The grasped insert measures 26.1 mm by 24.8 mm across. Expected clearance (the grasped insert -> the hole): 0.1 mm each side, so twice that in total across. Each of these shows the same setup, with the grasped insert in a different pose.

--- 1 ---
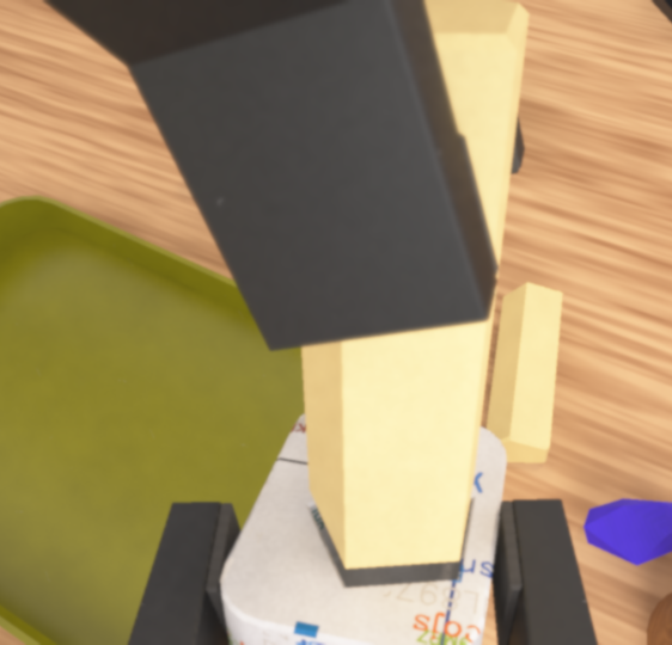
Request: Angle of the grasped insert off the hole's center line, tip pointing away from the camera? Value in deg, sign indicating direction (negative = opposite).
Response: 0

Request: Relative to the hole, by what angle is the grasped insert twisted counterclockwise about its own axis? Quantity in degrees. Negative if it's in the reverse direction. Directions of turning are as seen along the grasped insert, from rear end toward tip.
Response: 0

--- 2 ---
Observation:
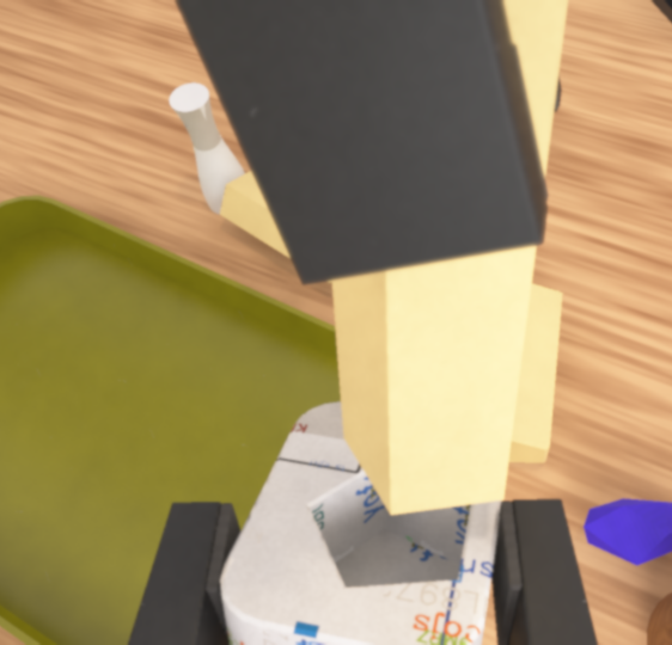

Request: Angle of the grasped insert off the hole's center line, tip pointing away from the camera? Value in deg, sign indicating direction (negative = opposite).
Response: 5

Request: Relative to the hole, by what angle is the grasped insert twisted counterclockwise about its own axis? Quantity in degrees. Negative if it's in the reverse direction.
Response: 3

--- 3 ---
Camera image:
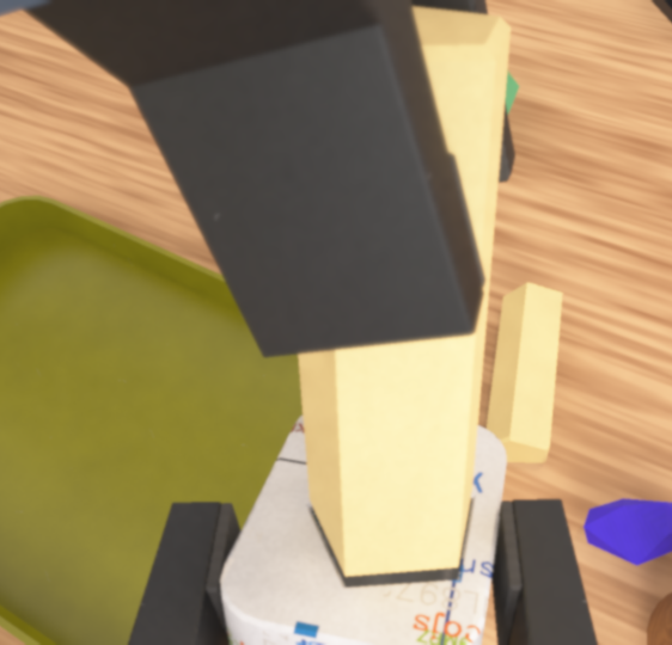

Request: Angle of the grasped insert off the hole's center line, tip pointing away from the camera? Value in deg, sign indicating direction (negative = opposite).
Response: -2

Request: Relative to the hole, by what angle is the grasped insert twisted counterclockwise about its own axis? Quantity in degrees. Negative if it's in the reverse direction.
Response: 0

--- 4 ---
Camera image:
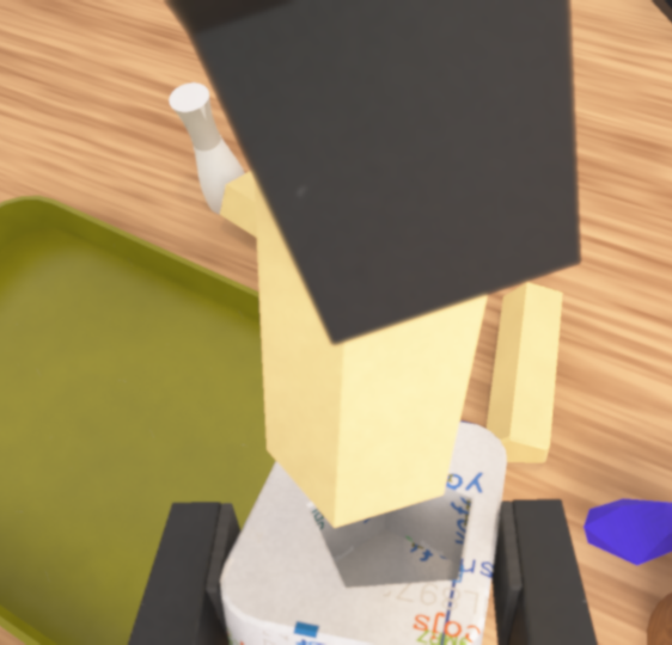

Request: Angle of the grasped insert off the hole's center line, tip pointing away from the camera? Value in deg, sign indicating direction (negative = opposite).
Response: 8

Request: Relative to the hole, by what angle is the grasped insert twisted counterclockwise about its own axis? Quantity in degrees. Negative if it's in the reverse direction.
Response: 17
